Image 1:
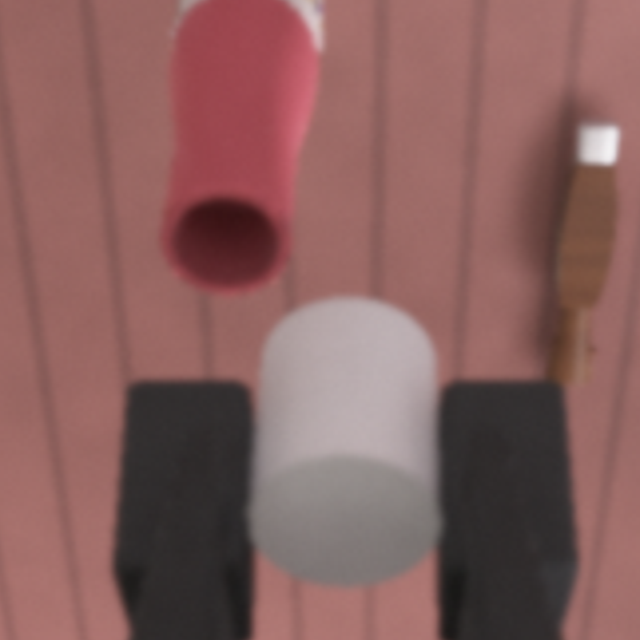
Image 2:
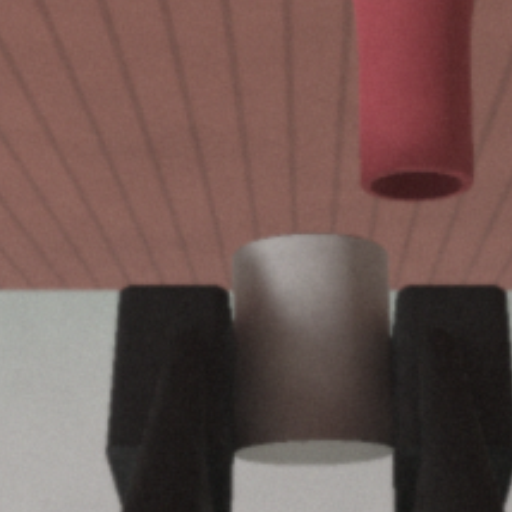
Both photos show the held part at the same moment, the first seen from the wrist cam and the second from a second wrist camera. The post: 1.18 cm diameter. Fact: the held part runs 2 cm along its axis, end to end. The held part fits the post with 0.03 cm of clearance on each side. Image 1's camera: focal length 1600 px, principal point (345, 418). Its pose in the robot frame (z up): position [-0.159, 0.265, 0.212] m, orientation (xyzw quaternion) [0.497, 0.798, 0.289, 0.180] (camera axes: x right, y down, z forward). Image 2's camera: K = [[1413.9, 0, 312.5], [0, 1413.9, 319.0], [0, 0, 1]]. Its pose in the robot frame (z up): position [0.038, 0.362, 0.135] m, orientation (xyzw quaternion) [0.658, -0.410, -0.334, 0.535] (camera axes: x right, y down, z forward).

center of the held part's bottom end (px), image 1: (348, 363)
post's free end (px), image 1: (225, 243)
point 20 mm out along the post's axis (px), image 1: (211, 382)
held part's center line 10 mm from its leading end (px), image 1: (346, 441)
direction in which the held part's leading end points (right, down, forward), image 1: [0.02, -0.67, 0.74]
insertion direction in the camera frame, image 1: [0.00, -0.64, 0.77]
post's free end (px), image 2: (416, 186)
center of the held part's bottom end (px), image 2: (310, 254)
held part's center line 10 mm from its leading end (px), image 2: (312, 354)
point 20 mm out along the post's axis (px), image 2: (419, 377)
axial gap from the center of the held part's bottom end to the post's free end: 9.0 mm
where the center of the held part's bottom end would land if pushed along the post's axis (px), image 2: (310, 166)
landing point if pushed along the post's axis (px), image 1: (348, 303)

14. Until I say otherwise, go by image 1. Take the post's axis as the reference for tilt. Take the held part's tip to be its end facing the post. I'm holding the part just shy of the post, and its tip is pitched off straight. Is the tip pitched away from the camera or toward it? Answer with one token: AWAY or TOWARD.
TOWARD

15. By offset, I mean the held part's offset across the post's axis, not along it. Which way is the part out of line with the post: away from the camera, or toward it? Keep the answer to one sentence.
It is out of line away from the camera.

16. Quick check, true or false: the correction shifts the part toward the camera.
True
